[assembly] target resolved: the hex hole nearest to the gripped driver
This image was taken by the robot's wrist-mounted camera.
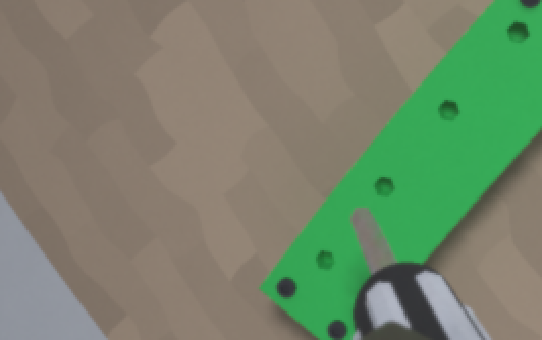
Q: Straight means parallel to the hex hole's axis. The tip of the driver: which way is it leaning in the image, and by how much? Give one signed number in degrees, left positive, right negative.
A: 20.0°
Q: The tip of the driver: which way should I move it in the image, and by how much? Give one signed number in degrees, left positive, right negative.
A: -20.0°
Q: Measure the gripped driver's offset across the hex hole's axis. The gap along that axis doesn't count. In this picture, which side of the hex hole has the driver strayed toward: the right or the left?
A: It has strayed toward the right.
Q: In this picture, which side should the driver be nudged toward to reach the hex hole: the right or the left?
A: It should be nudged toward the left.
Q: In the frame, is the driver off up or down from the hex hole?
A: up
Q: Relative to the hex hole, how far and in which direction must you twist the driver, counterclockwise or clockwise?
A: Twist it 11.9° clockwise.
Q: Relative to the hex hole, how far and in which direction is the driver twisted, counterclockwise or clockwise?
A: It's twisted 11.9° counterclockwise.
